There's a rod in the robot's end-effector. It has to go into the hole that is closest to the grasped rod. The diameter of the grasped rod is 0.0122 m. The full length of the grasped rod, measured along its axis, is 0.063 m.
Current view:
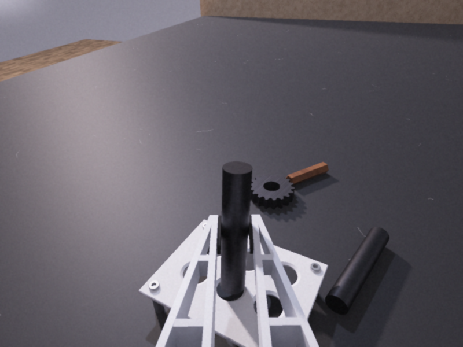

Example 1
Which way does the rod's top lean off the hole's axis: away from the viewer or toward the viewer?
Away
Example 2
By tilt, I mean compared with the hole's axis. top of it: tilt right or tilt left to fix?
left
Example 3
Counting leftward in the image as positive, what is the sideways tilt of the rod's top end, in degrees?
-3°
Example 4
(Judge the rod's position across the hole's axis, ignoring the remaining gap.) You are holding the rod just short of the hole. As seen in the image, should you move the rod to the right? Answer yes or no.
No
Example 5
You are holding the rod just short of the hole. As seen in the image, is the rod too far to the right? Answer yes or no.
Yes
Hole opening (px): (230, 287)
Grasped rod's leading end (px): (232, 284)
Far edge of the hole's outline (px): (229, 276)
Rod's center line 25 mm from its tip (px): (234, 243)
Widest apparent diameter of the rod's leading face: 25 px
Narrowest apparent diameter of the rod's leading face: 18 px
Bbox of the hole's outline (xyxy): [216, 276, 244, 299]
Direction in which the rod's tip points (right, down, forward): [-0.03, 0.90, 0.43]
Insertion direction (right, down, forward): [0.02, 0.84, 0.55]
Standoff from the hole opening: 0.0020 m
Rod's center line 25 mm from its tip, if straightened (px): (231, 248)
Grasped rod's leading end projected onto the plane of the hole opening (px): (232, 287)
